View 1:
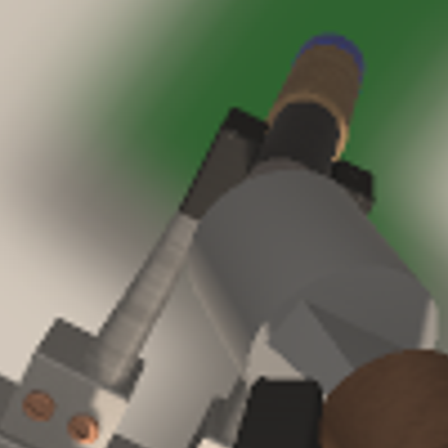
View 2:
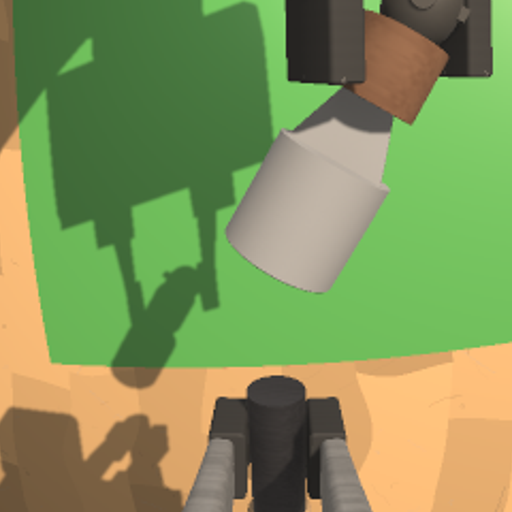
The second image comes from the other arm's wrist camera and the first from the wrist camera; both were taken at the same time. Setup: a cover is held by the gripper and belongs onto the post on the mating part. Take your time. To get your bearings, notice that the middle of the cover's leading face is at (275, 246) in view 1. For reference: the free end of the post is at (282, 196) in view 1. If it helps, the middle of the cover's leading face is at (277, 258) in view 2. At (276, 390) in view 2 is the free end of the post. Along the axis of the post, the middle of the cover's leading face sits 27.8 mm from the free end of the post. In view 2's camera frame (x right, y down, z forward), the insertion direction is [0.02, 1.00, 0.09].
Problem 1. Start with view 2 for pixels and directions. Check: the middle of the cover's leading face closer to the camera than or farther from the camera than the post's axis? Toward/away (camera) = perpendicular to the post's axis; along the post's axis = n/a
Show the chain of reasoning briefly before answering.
View 2: leading end at (277, 258), post at (276, 390)
View 1: leading end at (275, 246), post at (282, 196)
Let g be the gap along the axis, d the offset away from view 2's camera, and s the offset to the right in view 2
s ≈ 1.0 mm
In view 2 it looks 25.4 mm out along the axis: 0.84 g + 0.54 d = 25.4
In view 1 it looks 6.5 mm out along the axis: 0.36 g - 0.93 d + 0.1 s = 6.5
Solving: g = 27.8 mm, d = 3.9 mm
Answer: Farther
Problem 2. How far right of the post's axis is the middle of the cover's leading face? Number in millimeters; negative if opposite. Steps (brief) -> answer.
Leading end at (277, 258), post at (276, 390)
Gap along the axis ≈ 27.8 mm
Pushed straight on, it lands at (280, 380)
Its miss has a component of 5.0 px right
Scale that way ≈ 4.88 px/mm
Offset = 5.0 / 4.88 = 1.0 mm
Answer: 1.0
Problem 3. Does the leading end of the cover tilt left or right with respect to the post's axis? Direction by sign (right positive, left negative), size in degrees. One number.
-30
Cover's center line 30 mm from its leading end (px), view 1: (373, 389)
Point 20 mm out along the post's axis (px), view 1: (264, 245)
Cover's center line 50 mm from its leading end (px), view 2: (407, 30)
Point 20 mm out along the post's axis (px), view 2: (273, 303)
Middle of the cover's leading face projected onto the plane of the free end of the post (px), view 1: (298, 178)
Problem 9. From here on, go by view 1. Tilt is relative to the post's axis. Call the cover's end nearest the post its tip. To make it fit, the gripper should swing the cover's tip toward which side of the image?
Right
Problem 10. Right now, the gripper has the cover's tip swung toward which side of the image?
Left
